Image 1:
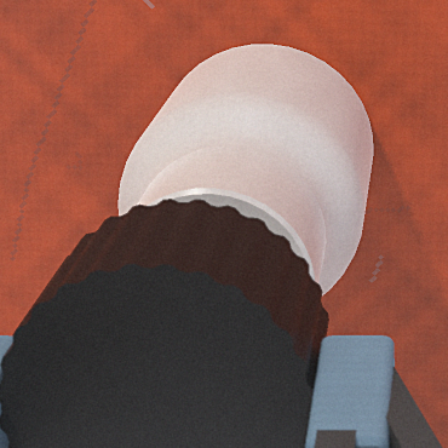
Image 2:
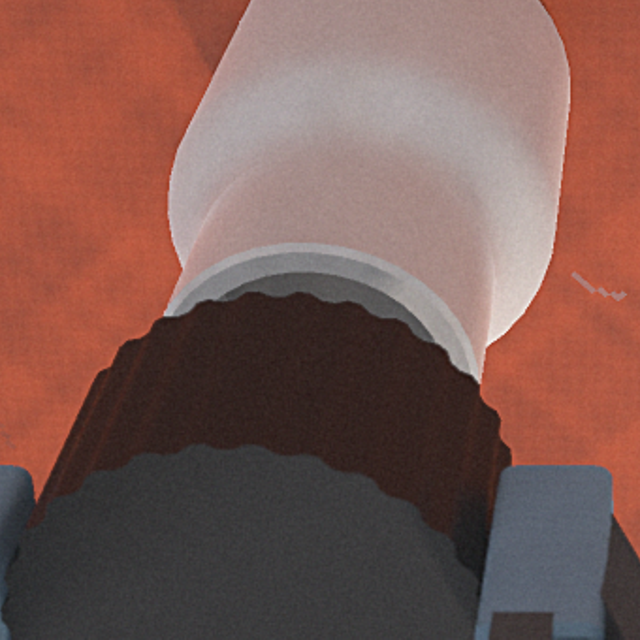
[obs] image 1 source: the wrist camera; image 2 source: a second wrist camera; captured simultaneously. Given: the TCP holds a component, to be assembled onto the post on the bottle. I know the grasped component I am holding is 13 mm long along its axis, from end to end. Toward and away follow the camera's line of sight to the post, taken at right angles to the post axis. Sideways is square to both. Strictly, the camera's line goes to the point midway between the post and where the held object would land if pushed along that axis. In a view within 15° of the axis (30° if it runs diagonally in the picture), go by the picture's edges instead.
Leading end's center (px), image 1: [189, 329]
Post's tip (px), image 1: [209, 287]
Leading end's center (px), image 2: [295, 471]
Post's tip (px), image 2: [314, 383]
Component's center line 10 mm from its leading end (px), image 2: [261, 591]
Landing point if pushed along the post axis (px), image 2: [320, 384]
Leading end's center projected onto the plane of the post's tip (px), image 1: [206, 287]
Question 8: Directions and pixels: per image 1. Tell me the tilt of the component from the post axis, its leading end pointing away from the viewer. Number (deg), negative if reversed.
0
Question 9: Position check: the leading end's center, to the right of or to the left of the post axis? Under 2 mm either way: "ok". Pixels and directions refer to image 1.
ok
